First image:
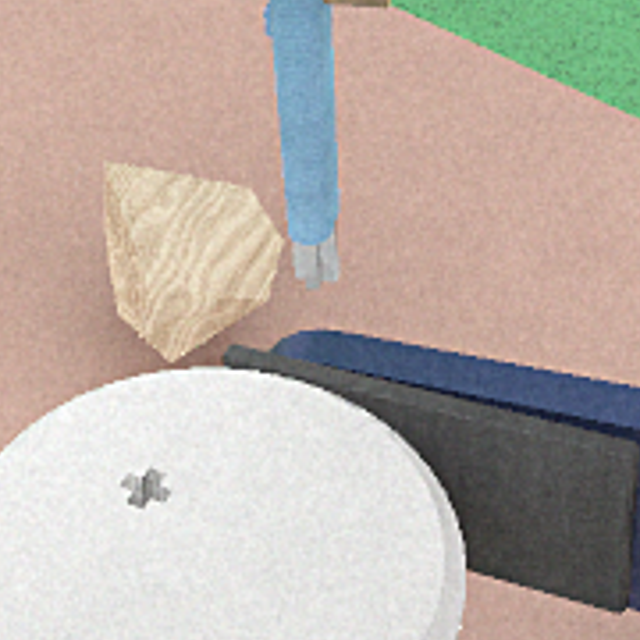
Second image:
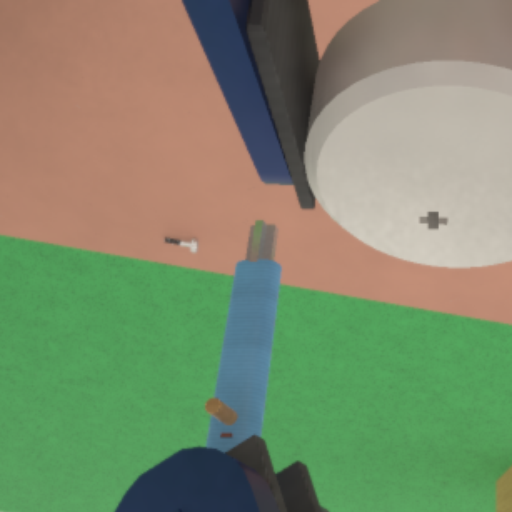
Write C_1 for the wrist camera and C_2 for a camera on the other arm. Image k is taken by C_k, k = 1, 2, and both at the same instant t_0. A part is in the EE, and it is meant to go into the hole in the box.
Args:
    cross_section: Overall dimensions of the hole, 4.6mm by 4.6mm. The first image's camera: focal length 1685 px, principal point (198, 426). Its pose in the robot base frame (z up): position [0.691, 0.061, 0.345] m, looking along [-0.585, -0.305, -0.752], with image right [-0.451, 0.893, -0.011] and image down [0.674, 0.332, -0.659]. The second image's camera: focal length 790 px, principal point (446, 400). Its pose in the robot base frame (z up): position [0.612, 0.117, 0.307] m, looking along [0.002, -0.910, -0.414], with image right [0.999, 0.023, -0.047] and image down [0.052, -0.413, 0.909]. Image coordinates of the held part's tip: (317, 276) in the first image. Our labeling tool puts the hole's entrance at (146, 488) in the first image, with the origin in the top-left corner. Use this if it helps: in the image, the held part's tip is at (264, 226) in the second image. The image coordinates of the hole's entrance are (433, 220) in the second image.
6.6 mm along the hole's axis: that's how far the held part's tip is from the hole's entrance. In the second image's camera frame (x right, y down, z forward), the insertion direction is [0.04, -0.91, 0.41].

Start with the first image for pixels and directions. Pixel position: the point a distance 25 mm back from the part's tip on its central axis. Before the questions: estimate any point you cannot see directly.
(303, 50)

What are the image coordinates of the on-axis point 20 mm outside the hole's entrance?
(137, 331)

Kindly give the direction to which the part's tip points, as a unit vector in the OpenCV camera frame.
[0.10, 0.69, 0.72]

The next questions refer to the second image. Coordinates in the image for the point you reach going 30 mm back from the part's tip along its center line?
(237, 415)

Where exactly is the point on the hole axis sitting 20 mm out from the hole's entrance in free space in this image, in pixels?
(426, 329)

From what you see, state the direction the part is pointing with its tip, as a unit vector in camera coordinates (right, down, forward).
[0.05, -0.94, 0.32]

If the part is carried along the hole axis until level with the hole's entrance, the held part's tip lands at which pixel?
(270, 192)

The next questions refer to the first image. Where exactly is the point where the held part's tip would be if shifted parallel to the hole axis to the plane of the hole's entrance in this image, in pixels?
(314, 325)

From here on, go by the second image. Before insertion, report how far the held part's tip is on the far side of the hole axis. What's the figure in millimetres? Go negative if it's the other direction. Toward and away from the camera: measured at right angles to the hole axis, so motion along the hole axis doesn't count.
-1.2

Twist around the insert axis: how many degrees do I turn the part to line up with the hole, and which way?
11°, clockwise

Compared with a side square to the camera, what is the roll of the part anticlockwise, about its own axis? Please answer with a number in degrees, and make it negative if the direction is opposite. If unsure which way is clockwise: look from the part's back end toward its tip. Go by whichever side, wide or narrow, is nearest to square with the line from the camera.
27

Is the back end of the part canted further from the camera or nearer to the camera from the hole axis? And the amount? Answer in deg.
further, 6°

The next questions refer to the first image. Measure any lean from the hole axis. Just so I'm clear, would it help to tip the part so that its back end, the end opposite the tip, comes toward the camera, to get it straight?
Yes
